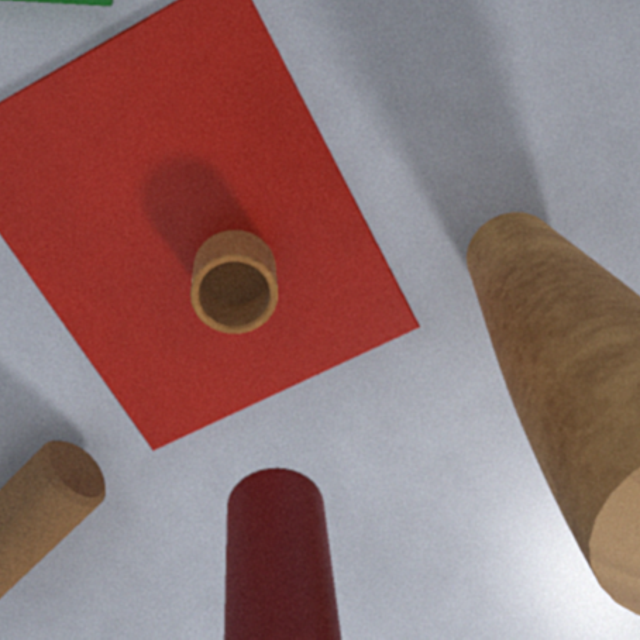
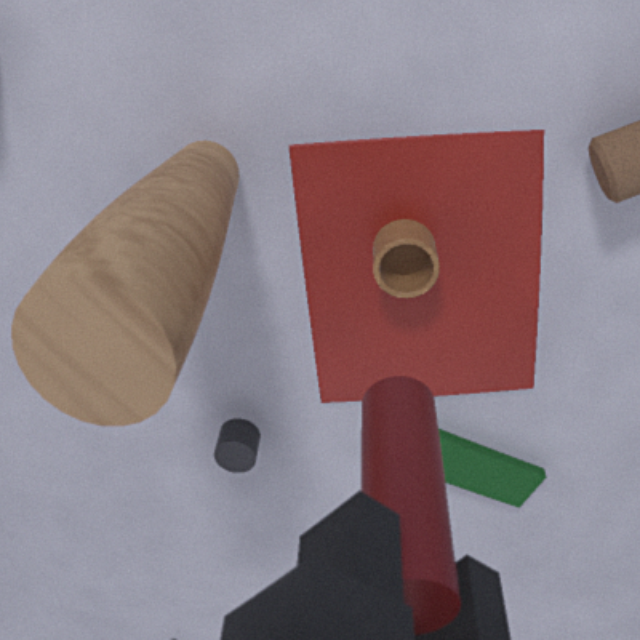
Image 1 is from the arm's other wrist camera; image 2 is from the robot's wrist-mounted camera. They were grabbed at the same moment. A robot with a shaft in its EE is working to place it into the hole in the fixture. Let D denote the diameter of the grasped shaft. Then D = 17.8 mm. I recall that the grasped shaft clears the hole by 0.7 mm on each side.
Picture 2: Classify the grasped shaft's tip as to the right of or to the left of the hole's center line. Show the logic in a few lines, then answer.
Tip at x=398, y=405, hole at x=406, y=269
Gap along the axis ≈ 85.4 mm
Pushed straight in, it lands at x=389, y=254
Its miss has a component of 16.1 px left
Scale that way ≈ 2.85 px/mm
Offset = 16.1 / 2.85 = 5.6 mm
=> Left
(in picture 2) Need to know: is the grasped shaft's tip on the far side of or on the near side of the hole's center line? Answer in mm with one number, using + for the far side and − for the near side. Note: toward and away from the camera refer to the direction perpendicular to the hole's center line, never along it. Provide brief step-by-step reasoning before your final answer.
Picture 2: tip at x=398, y=405, hole at x=406, y=269
Picture 1: tip at x=275, y=507, hole at x=234, y=295
Let g be the gap along the axis, d the offset away from picture 2's camera, and s the offset to the right in picture 2
s ≈ -5.7 mm
In picture 2 it looks 32.5 mm out along the axis: 0.45 g + 0.89 d + 0.02 s = 32.5
In picture 1 it looks 38.7 mm out along the axis: 0.42 g - 0.78 d + 0.47 s = 38.7
Solving: g = 85.9 mm, d = -6.8 mm
=> -6.8
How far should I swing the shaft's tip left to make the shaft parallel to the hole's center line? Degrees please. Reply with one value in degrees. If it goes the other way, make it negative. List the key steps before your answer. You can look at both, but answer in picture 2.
Tip at x=398, y=405
50 mm back along its center line: x=407, y=567
If it were straight, that would be at x=407, y=567
The difference has a component of 0.0 px left
At about 5.41 px/mm, that's 0.0 / 5.41 = 0.0 mm
Its back end leans asin(0.0 / 50) = 0° that way
=> 0
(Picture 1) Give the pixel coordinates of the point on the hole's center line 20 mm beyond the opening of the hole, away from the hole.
x=233, y=329
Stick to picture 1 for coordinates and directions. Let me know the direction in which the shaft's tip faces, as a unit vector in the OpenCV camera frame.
[-0.01, -0.43, 0.90]
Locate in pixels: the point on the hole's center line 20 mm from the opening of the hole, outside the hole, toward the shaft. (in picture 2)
x=409, y=296
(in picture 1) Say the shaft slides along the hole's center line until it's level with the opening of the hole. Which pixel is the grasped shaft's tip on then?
x=264, y=305
